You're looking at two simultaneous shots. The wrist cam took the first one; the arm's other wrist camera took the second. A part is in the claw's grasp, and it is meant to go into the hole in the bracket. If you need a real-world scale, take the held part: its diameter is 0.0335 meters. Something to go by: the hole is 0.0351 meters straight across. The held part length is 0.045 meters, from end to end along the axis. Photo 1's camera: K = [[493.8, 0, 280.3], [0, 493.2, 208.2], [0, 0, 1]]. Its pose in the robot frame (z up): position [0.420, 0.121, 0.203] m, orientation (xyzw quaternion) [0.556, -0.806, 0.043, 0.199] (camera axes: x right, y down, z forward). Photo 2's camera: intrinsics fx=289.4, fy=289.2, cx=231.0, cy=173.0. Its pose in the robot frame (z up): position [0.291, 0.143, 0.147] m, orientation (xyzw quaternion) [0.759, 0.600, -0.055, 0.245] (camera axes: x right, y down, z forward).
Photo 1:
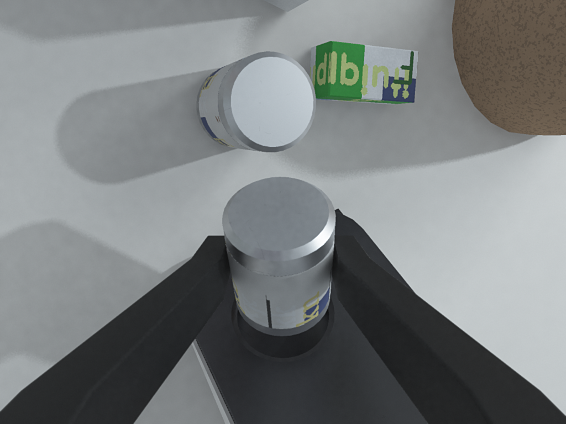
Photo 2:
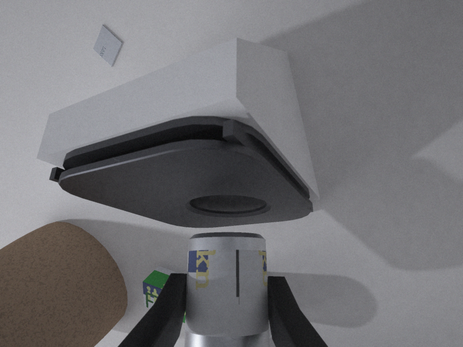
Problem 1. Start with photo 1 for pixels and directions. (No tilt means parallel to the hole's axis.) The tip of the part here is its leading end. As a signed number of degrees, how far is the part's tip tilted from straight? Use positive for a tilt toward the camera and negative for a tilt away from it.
+4.3°
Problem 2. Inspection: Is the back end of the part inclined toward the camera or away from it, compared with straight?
The back end is inclined 4.3° away from the camera.
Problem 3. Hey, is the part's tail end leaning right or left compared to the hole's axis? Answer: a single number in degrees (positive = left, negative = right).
1.1
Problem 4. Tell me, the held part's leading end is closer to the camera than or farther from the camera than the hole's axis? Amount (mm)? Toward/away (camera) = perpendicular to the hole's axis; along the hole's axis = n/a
0.5 mm closer
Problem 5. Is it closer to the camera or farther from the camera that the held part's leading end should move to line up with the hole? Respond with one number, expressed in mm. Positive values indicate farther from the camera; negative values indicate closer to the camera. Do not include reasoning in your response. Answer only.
0.5
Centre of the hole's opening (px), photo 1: (282, 311)
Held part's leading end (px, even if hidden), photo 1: (283, 296)
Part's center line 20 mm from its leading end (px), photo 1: (281, 263)
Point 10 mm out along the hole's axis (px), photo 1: (282, 299)
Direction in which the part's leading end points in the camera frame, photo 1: [0.03, 0.68, 0.73]
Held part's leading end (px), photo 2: (227, 235)
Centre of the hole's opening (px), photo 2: (228, 207)
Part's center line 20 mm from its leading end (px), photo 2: (227, 284)
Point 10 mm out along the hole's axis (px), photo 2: (227, 229)
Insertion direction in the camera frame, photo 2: [0.02, -0.93, 0.37]
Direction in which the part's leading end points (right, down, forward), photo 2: [0.00, -0.95, 0.30]
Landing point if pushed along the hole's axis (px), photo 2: (227, 207)
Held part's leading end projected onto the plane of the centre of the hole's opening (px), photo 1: (283, 313)
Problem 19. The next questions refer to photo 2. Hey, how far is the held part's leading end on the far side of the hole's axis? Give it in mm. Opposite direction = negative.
-0.5
